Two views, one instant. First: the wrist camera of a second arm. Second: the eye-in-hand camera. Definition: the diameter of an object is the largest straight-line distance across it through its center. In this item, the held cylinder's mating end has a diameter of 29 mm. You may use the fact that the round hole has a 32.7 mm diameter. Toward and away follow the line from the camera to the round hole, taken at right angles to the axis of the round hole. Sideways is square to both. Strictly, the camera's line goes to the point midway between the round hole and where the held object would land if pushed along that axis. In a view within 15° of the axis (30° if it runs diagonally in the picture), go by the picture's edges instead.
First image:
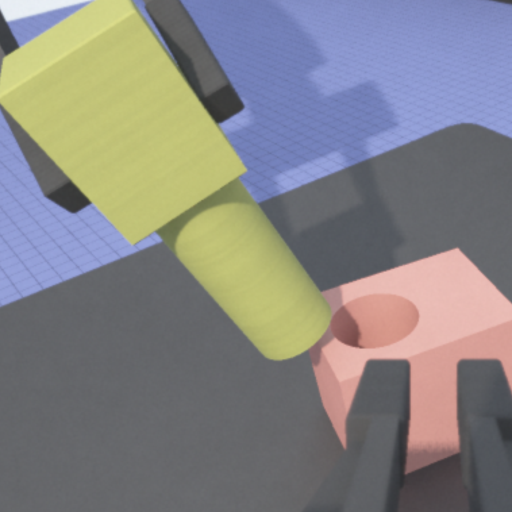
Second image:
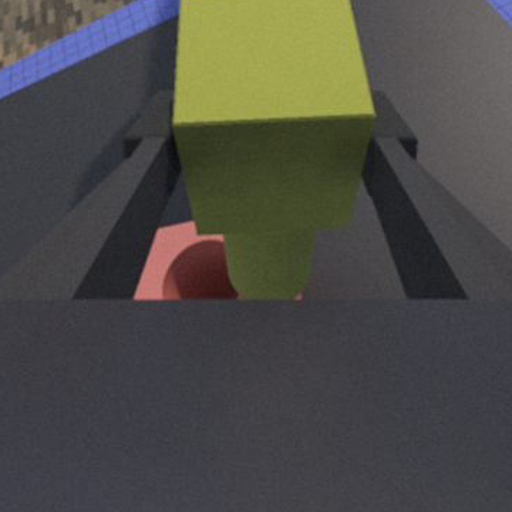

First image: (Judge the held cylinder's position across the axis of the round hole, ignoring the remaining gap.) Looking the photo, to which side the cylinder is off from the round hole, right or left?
Left

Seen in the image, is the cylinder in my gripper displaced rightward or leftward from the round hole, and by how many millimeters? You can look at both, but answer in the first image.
Leftward, 28.2 mm

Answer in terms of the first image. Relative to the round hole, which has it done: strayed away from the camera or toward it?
toward

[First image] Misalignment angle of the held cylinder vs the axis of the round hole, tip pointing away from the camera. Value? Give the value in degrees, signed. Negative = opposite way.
+2.1

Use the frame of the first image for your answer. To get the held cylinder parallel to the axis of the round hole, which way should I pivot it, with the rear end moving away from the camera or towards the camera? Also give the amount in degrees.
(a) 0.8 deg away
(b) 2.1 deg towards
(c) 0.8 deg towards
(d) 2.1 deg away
d

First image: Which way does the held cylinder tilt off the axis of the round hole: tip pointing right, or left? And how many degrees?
Right, 18.6 deg

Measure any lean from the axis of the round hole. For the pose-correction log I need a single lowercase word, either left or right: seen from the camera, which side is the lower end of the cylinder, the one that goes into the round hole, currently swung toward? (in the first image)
right
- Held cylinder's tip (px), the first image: (294,327)
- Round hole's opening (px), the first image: (374,319)
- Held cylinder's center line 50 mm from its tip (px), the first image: (208,218)
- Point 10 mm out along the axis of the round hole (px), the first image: (370,297)
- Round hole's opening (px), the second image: (202,281)
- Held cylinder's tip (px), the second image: (269,264)
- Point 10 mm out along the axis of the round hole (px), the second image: (190,270)
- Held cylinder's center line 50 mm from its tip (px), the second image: (269,192)
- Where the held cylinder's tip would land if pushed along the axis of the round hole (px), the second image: (275,271)
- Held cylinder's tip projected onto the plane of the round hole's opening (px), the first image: (298,342)
